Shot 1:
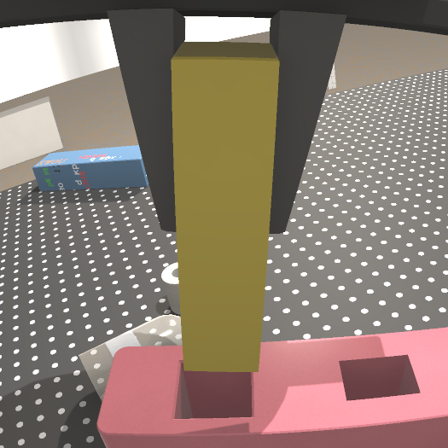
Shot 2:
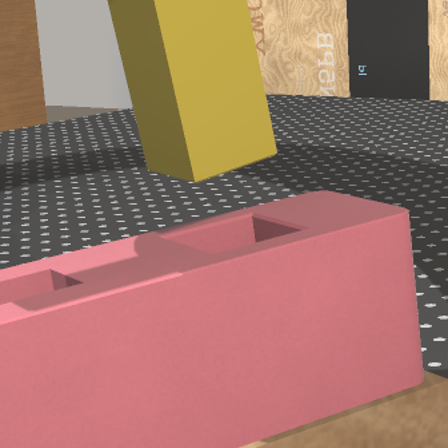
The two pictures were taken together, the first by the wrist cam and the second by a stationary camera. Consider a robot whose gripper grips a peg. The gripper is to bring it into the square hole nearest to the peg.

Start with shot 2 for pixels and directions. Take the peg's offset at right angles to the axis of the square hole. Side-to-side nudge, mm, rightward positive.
2.3 mm

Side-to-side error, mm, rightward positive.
-2.3 mm

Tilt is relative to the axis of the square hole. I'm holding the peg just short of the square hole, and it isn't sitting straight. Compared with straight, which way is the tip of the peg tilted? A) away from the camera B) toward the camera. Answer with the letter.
A

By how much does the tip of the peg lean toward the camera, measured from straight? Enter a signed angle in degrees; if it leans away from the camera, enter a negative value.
-3.6°

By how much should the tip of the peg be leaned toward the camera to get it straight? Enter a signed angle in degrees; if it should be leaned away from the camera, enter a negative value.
3.6°

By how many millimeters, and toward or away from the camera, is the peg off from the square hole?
2.9 mm toward the camera.

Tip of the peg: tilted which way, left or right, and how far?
4.4° to the right

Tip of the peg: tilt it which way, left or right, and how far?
4.4° to the left
